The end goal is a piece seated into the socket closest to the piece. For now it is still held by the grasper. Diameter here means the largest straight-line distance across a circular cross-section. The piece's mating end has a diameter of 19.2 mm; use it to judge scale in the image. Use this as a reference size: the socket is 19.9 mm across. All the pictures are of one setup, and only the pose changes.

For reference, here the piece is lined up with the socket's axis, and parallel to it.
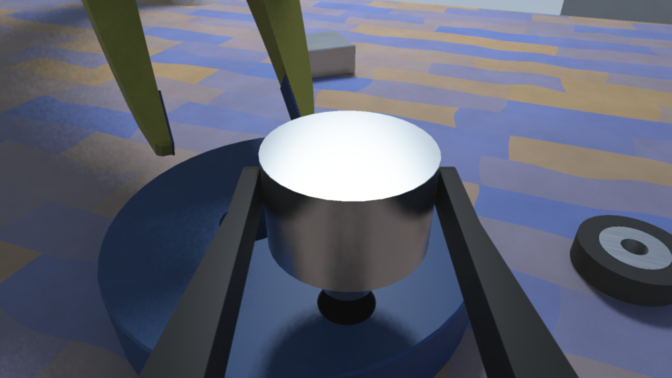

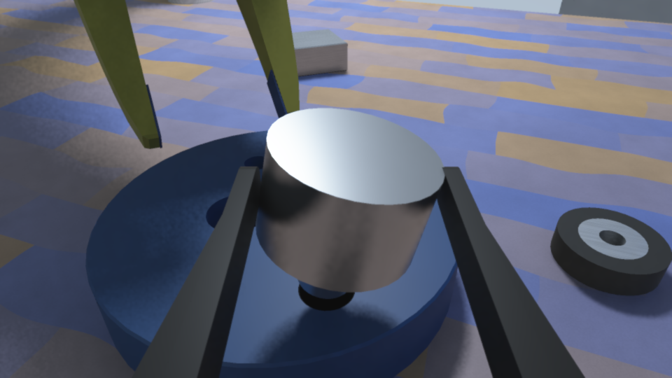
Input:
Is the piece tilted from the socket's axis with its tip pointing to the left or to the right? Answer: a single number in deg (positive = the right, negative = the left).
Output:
-11
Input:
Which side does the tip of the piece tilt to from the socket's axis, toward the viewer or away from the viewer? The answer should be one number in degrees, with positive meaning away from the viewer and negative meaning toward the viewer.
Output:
1
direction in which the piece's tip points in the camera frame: [-0.20, 0.81, 0.55]

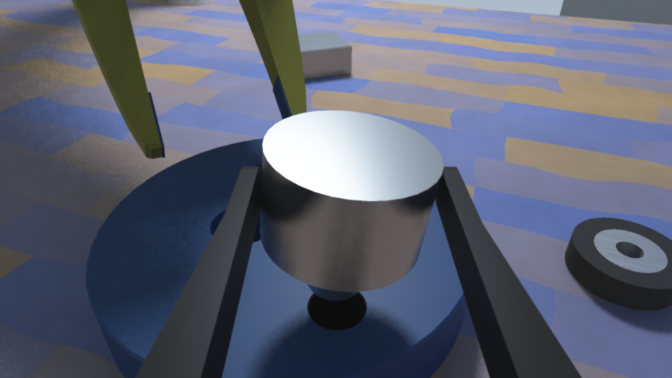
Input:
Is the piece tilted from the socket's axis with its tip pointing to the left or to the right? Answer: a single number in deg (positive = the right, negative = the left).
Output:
-6
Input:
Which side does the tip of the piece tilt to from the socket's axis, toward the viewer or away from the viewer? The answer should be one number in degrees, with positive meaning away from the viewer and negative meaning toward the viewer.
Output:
0
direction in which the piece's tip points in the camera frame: [-0.11, 0.83, 0.54]

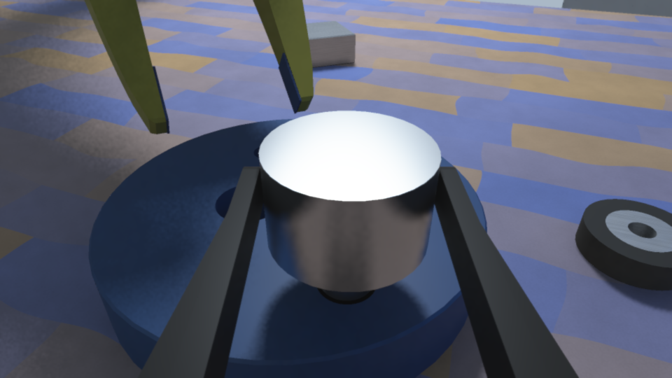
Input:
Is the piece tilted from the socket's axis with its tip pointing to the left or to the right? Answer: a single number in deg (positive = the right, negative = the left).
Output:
0
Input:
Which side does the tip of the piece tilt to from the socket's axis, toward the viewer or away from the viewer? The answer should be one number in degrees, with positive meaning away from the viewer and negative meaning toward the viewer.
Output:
0
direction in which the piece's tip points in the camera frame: [-0.01, 0.84, 0.55]

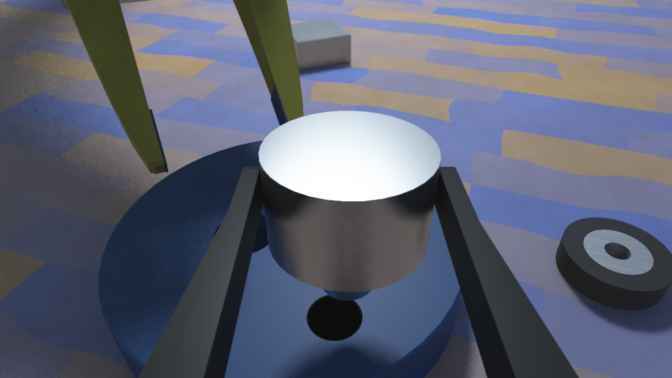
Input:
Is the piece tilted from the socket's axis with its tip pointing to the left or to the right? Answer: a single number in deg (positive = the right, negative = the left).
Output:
-1
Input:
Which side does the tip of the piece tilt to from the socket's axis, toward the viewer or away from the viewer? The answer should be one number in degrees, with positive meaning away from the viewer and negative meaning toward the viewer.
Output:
-4
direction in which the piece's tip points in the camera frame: [0.00, 0.84, 0.55]

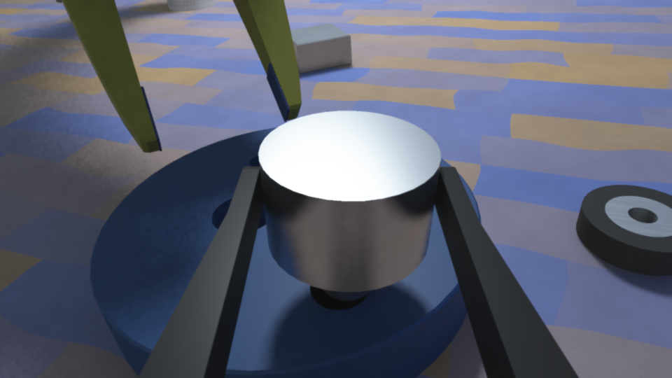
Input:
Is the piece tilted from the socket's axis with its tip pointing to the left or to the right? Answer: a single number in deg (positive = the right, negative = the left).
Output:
-4
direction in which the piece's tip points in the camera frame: [0.00, 0.84, 0.55]

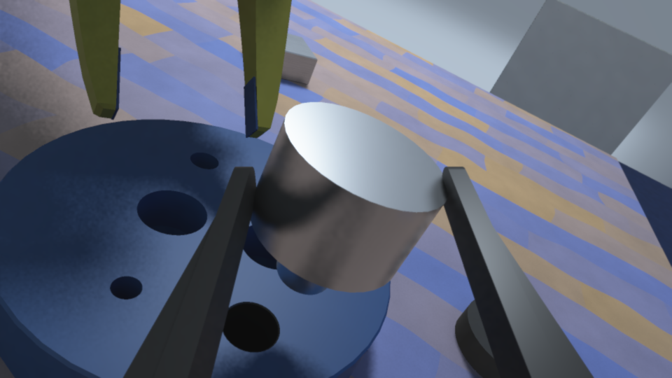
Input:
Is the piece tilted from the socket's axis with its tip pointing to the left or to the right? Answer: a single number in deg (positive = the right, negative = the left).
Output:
-2
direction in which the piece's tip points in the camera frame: [-0.40, 0.77, 0.50]

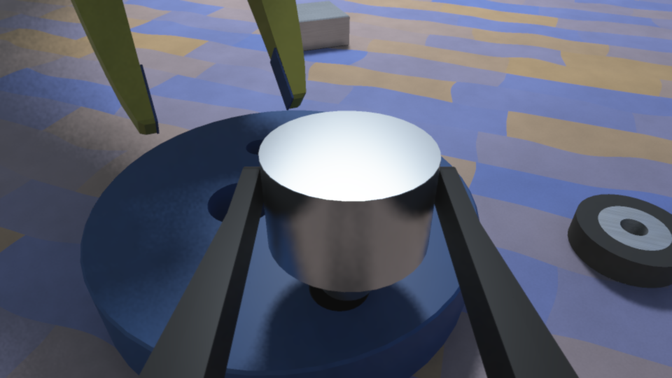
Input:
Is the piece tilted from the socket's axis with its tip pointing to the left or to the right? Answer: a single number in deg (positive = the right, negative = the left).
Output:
0
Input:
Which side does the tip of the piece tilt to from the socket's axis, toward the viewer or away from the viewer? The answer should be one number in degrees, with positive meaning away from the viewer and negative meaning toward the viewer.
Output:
-3
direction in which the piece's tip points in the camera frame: [0.00, 0.84, 0.55]
